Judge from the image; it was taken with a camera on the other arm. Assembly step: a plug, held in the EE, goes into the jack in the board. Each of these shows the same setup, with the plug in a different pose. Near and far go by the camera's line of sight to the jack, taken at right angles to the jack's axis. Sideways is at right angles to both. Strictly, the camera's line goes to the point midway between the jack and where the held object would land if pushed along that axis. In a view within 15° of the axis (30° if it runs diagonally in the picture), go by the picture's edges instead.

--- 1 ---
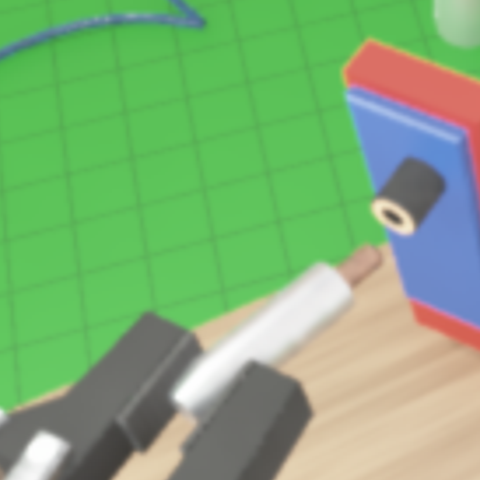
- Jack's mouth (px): [393, 217]

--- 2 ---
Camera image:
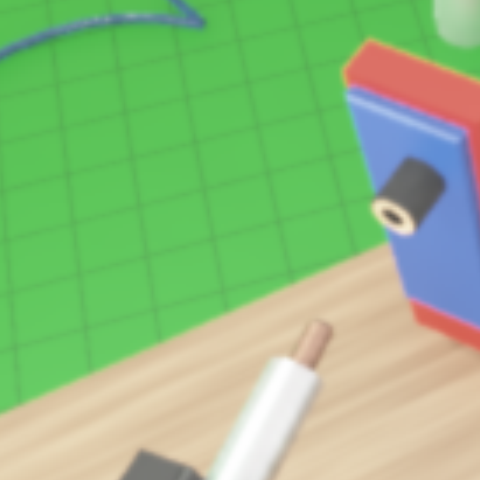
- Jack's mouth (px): [393, 217]

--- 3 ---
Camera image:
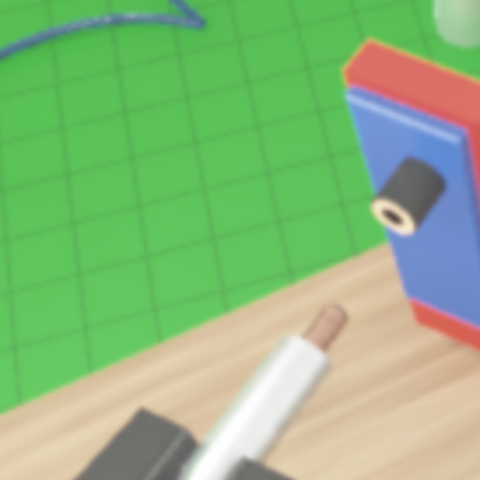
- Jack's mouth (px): [393, 217]

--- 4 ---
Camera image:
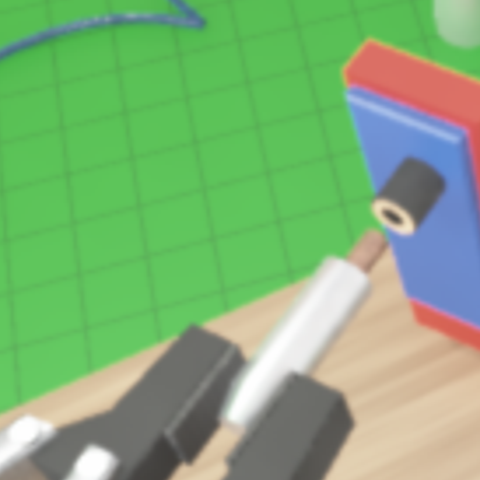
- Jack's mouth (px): [393, 217]

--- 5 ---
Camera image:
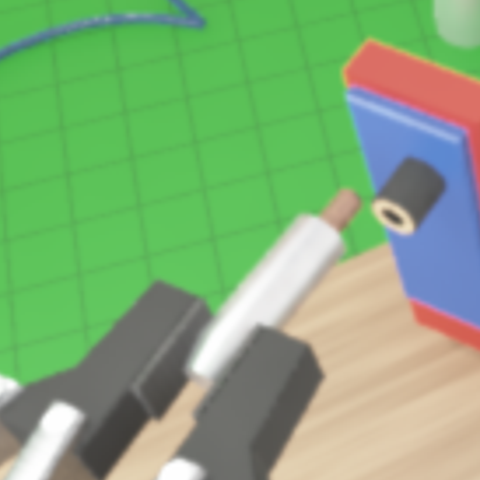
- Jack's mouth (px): [393, 217]

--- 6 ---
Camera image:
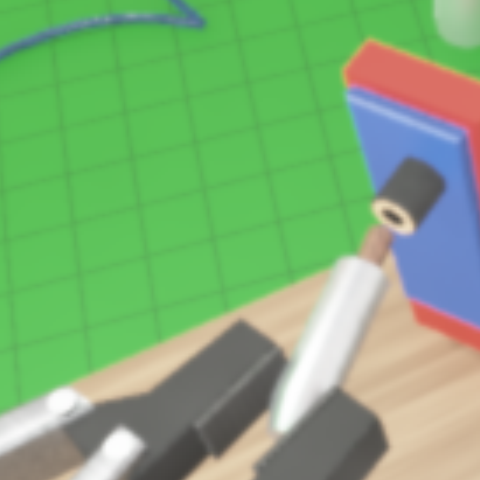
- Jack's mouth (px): [393, 217]

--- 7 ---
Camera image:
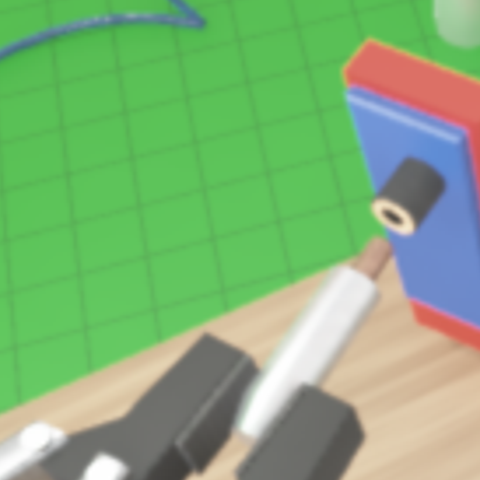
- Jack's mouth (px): [393, 217]
